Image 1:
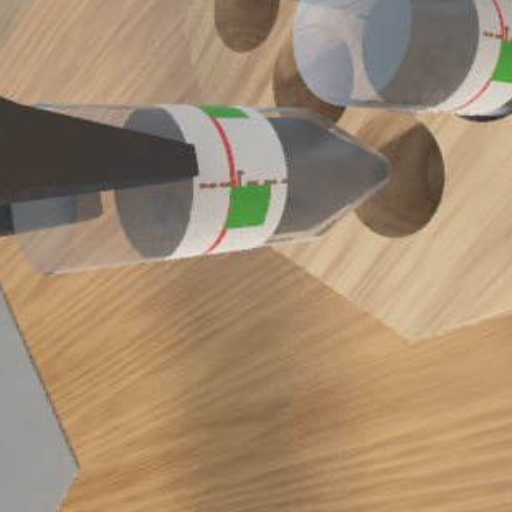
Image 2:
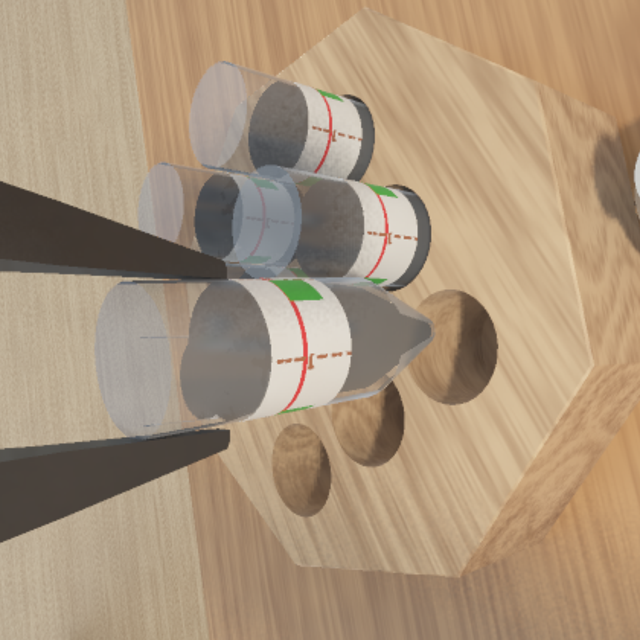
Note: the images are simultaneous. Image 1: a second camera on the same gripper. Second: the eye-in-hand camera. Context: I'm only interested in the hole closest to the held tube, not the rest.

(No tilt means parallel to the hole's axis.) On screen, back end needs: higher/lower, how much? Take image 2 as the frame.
Higher, 3°
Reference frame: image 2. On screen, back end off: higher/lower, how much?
Lower, 3°
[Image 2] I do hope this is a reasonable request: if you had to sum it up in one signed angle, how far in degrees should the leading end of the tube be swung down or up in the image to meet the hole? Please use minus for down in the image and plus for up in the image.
-3°
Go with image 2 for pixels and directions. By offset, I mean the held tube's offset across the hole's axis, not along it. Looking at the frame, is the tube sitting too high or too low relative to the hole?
Too high
